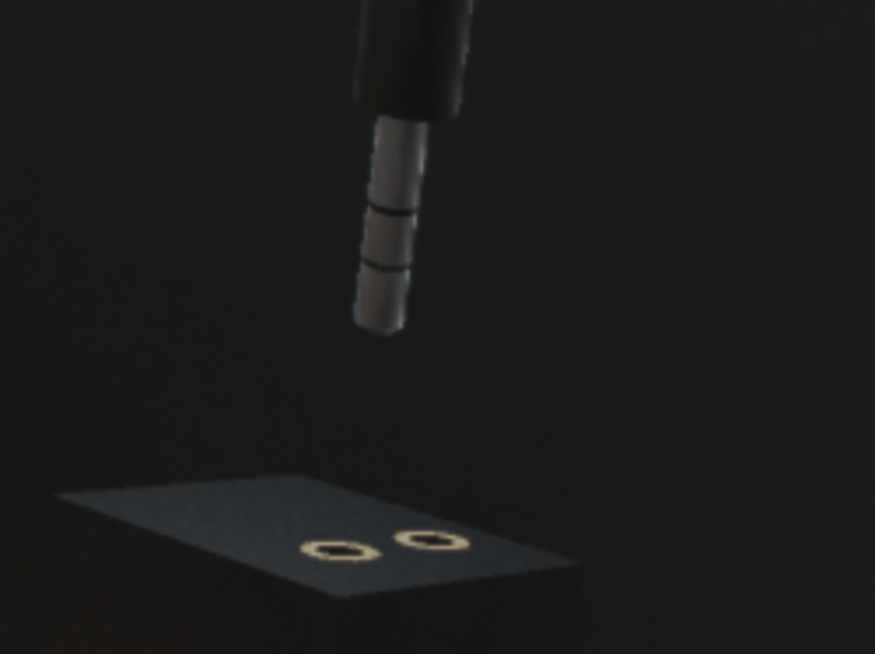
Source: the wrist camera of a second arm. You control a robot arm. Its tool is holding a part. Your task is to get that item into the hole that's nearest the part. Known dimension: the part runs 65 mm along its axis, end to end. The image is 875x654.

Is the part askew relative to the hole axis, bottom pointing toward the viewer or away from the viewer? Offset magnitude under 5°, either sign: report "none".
Away
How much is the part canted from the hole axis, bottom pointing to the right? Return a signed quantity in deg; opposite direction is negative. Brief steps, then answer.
Bottom at (377,327)
30 mm back along its center line: (405,104)
If it were straight, that would be at (395,92)
The difference has a component of 10.4 px to the right
At about 8.06 px/mm, that's 10.4 / 8.06 = 1.3 mm
Its rear end leans asin(1.3 / 30) = 2° that way, so its bottom points to the left
Answer: -2
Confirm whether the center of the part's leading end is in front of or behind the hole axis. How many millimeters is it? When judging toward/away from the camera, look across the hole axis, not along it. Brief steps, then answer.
Bottom at (377,327), hole at (340,551)
Gap along the axis ≈ 29.9 mm
Pushed straight in, it lands at (361,549)
Its miss has a component of 3.4 px away from the viewer
Scale that way ≈ 1.68 px/mm
Offset = 3.4 / 1.68 = 2.0 mm
Answer: 2.0 mm behind
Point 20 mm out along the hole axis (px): (350,403)
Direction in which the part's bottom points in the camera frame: [-0.19, 0.84, 0.51]
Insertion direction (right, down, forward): [-0.11, 0.96, 0.27]
